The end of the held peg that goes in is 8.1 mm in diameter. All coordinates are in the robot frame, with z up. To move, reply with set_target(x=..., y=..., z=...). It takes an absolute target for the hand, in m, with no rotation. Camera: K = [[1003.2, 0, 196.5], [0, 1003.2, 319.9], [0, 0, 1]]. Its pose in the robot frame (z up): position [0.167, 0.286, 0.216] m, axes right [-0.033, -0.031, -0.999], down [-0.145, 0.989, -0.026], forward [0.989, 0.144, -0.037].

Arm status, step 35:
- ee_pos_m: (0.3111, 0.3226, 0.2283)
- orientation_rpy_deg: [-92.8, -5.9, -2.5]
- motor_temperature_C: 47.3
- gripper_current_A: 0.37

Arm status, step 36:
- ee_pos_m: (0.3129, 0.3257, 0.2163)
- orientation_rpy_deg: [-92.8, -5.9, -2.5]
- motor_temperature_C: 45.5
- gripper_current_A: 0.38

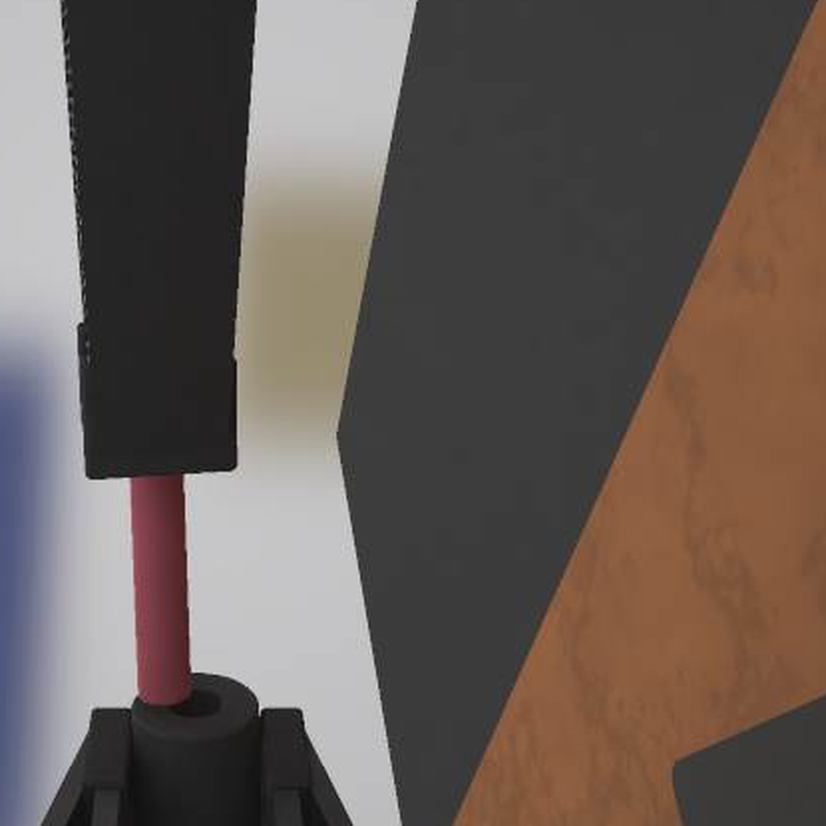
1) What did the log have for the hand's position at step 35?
(0.3111, 0.3226, 0.2283)
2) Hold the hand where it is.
set_target(x=0.3129, y=0.3257, z=0.2163)
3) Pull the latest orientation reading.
[-92.8, -5.9, -2.5]
